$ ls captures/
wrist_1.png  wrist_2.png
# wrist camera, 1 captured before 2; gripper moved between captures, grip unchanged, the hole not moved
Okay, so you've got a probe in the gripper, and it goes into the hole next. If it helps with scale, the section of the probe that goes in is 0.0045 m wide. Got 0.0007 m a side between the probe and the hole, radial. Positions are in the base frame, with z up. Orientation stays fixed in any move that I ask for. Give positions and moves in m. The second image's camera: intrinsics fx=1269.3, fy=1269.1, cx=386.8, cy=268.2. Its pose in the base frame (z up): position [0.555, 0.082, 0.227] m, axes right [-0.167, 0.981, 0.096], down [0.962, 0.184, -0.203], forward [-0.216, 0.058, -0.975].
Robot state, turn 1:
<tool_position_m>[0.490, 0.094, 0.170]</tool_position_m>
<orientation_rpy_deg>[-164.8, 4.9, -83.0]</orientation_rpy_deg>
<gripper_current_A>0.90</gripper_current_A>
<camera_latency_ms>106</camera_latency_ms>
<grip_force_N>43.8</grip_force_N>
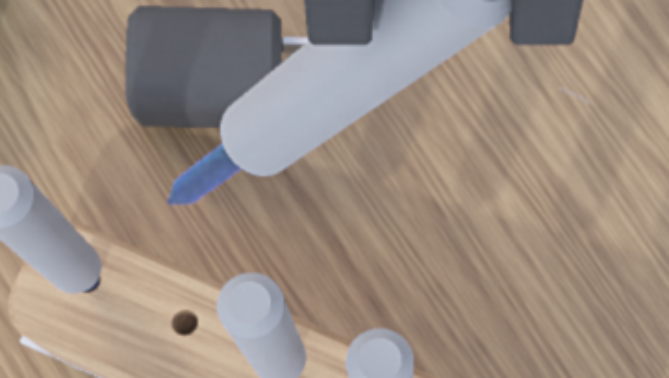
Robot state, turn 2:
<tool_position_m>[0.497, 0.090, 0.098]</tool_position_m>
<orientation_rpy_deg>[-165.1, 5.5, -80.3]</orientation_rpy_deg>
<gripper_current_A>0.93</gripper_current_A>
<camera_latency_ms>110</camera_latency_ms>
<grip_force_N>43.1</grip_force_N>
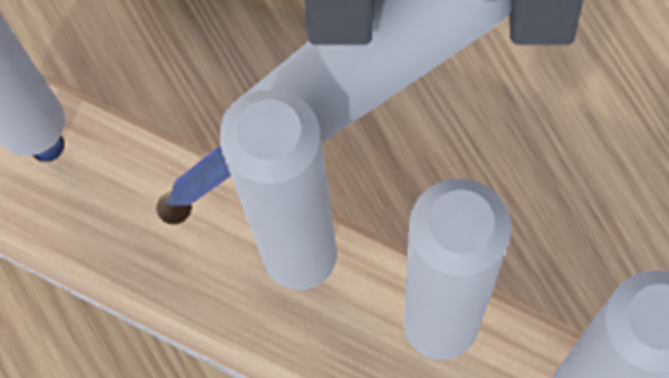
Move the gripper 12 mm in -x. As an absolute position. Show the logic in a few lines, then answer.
Now at [0.497, 0.090, 0.098]
Move by [-0.012, 0.000, 0.000]
x: 0.497 - 0.012 = 0.485
y: 0.090 + 0.000 = 0.090
z: 0.098 + 0.000 = 0.098
Answer: [0.485, 0.090, 0.098]
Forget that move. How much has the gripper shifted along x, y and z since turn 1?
[0.007, -0.004, -0.072]
